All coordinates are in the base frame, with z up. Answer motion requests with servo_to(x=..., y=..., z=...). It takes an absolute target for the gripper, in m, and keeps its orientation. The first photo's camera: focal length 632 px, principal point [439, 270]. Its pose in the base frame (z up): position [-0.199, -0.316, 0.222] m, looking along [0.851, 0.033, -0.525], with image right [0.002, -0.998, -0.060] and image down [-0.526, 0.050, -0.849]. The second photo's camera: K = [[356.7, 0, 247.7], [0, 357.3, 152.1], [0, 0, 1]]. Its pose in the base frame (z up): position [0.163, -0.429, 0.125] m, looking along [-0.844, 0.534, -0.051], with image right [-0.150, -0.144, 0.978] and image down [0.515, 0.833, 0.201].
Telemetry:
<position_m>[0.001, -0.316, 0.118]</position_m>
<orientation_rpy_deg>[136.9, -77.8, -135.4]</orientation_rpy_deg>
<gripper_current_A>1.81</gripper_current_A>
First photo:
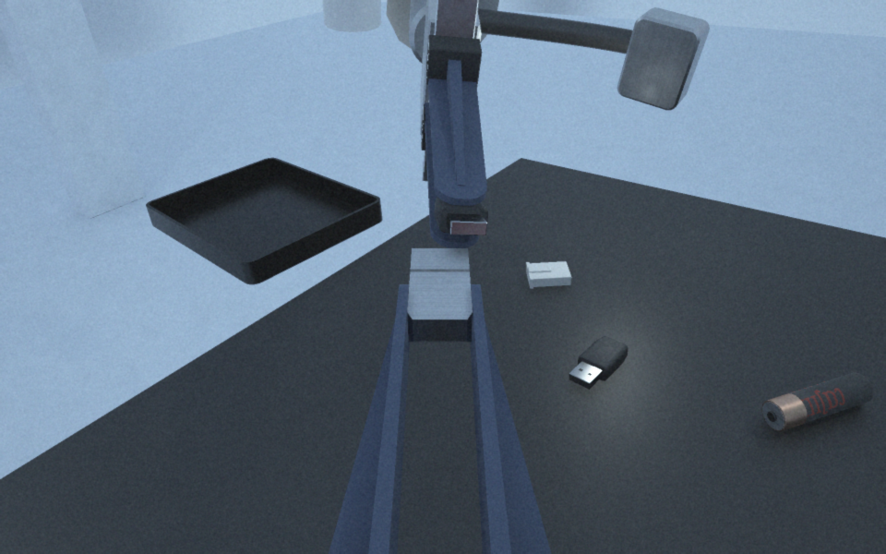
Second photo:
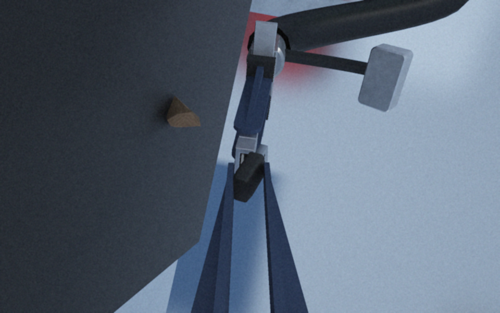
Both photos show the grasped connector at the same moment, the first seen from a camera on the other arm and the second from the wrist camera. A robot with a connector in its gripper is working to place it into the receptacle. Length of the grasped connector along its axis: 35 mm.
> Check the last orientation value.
[136.9, -77.8, -135.4]
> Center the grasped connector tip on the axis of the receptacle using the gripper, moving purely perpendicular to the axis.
servo_to(x=0.001, y=-0.306, z=0.107)
